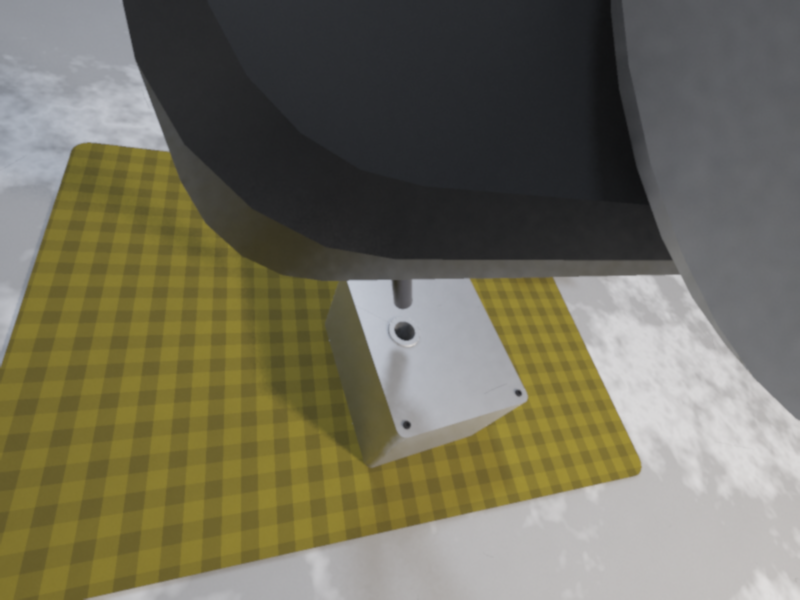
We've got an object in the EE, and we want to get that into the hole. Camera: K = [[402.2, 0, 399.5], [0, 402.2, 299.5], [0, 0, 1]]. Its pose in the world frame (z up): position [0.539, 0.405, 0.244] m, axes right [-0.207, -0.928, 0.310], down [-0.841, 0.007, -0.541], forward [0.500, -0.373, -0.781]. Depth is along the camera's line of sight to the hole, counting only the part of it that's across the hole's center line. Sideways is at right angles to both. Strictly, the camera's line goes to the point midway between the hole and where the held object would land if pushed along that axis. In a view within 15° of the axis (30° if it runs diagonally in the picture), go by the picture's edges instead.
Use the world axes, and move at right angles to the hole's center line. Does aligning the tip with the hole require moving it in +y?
no
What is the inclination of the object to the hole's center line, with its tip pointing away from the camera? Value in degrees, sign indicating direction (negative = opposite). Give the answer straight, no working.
15
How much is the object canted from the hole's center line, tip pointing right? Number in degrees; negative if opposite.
15
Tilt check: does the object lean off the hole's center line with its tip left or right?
right
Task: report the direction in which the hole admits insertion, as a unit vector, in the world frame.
[0.00, 0.00, -1.00]
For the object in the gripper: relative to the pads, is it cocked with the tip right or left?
right
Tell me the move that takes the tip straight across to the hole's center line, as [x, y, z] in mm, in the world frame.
[-1.3, -10.4, 0.0]
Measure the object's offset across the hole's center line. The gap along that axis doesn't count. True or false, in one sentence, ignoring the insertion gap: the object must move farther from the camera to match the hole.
True, it must move farther from the camera.
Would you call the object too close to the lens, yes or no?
Yes
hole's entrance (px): (404, 331)
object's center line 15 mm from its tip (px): (402, 284)
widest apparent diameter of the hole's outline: 22 px
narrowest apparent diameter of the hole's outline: 18 px
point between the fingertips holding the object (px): (398, 247)
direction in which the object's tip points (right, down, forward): [0.04, 0.47, 0.88]
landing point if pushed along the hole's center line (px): (386, 329)
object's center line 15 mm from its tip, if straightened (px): (413, 282)
